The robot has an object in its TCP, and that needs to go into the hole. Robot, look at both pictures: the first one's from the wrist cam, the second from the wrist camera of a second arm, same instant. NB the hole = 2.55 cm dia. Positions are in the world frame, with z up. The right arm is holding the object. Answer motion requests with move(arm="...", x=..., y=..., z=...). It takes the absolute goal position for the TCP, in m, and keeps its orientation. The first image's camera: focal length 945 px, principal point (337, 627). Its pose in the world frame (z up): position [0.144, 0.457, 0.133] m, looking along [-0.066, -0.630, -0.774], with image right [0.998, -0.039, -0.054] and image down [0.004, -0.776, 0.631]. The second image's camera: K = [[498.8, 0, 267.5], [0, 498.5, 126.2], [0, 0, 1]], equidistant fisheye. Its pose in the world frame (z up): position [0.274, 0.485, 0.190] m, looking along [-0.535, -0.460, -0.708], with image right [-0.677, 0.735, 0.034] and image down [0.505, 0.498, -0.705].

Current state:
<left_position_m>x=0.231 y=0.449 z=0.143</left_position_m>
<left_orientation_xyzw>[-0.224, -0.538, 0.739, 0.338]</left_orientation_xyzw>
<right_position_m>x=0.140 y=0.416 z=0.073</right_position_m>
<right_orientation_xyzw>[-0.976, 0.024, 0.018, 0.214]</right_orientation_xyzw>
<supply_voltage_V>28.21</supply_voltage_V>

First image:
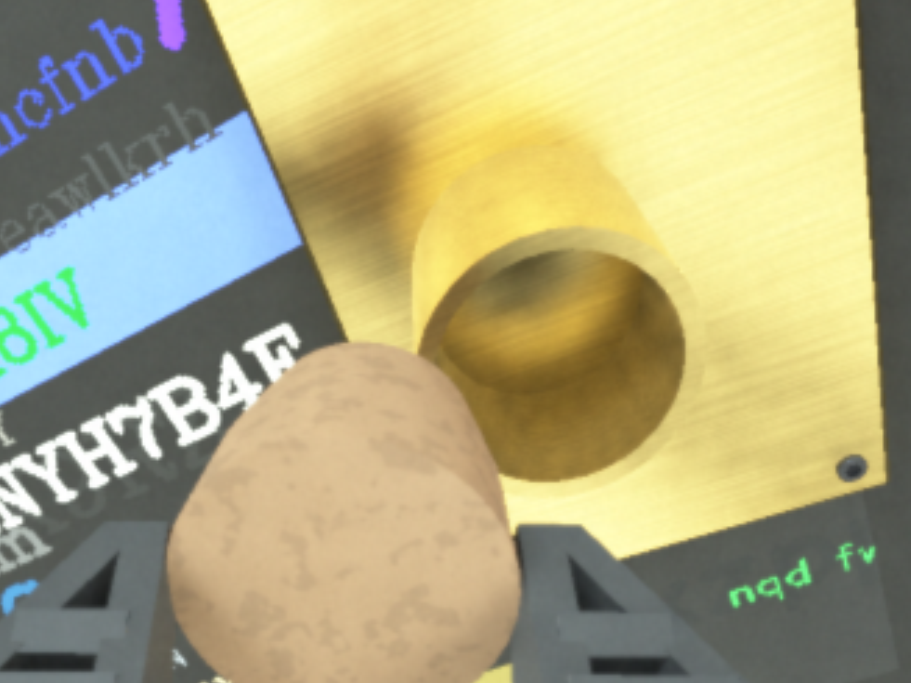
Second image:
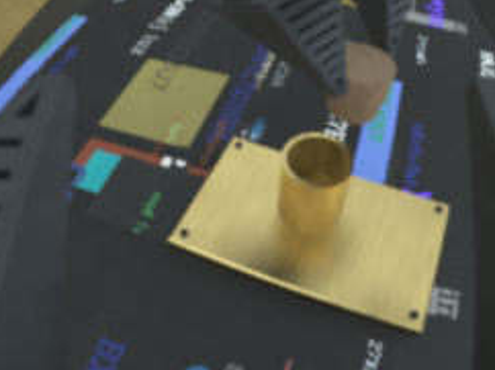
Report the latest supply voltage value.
28.21 V

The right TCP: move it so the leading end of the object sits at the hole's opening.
move(arm="right", x=0.160, y=0.416, z=0.057)

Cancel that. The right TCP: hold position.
move(arm="right", x=0.140, y=0.416, z=0.073)
